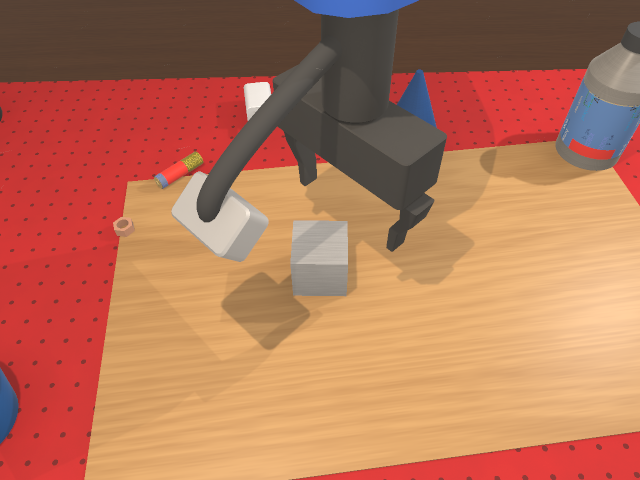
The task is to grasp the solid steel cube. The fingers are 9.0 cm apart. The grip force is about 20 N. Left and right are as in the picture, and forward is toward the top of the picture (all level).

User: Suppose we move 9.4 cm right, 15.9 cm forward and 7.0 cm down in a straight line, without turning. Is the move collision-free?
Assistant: No
